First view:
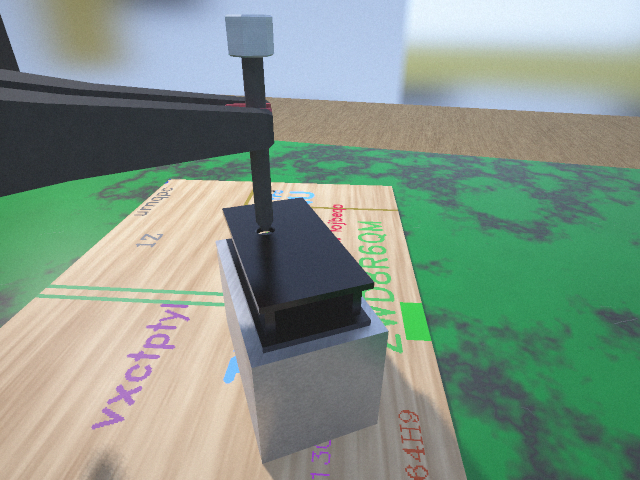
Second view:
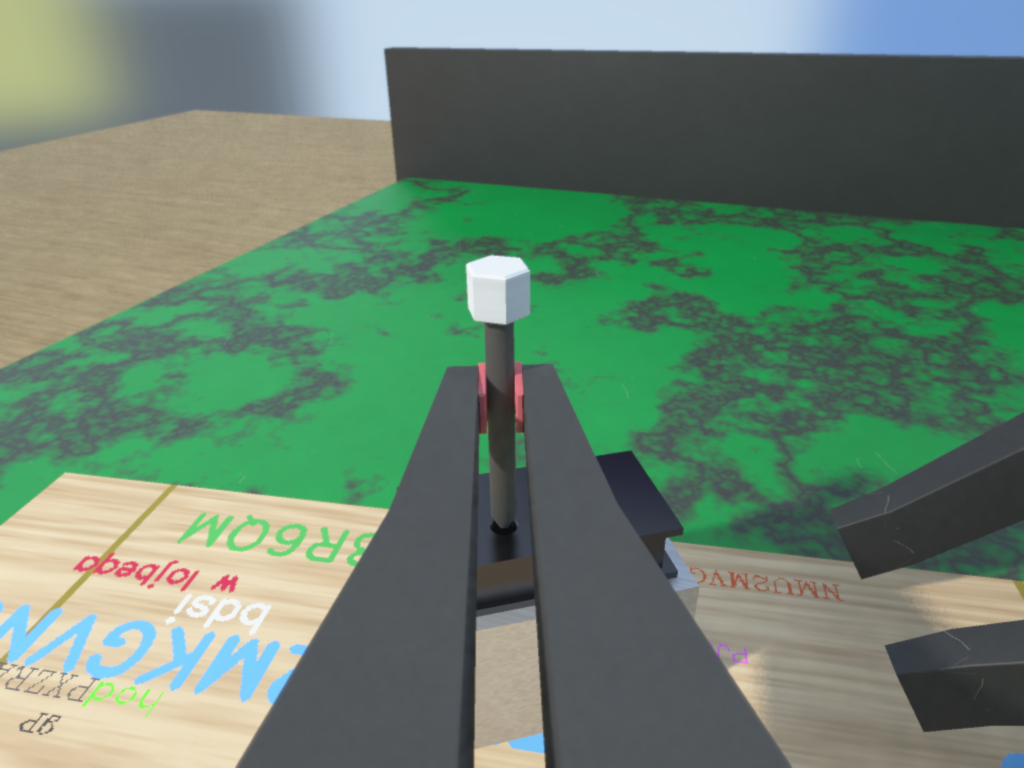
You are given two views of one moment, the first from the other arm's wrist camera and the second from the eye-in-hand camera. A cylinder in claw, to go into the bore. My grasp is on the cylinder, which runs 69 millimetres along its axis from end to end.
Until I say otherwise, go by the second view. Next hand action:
It's lined up and straight, so slide it straight in.
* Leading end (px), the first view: (265, 229)
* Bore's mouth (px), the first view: (265, 230)
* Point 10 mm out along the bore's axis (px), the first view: (263, 205)
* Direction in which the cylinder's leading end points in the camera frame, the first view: [0.00, 0.87, 0.49]
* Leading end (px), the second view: (503, 525)
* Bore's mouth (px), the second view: (503, 525)
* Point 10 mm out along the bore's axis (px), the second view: (503, 494)
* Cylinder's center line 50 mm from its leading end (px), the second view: (499, 347)
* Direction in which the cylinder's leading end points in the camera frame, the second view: [0.01, 0.87, 0.50]
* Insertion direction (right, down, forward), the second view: [0.02, 0.87, 0.49]
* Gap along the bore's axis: 0 mm
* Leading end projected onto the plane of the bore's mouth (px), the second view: (503, 525)
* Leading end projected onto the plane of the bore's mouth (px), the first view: (265, 230)
